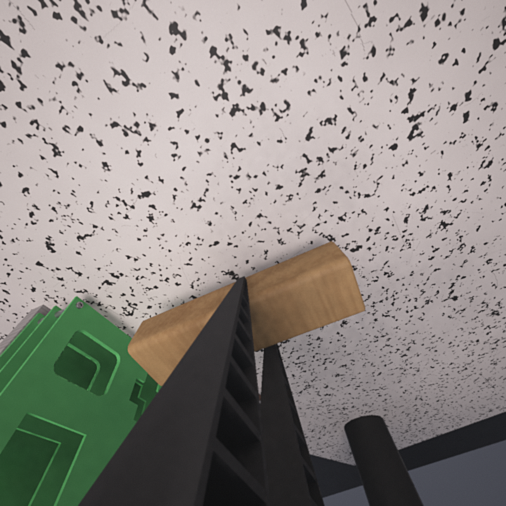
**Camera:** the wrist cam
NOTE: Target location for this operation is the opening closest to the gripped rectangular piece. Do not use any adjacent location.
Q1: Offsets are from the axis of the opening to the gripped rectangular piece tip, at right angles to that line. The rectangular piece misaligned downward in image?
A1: Yes

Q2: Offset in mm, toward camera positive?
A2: -9 mm

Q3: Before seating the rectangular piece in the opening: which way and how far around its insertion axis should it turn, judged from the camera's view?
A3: counterclockwise 10°

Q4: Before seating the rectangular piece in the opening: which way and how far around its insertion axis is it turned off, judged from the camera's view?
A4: clockwise 10°
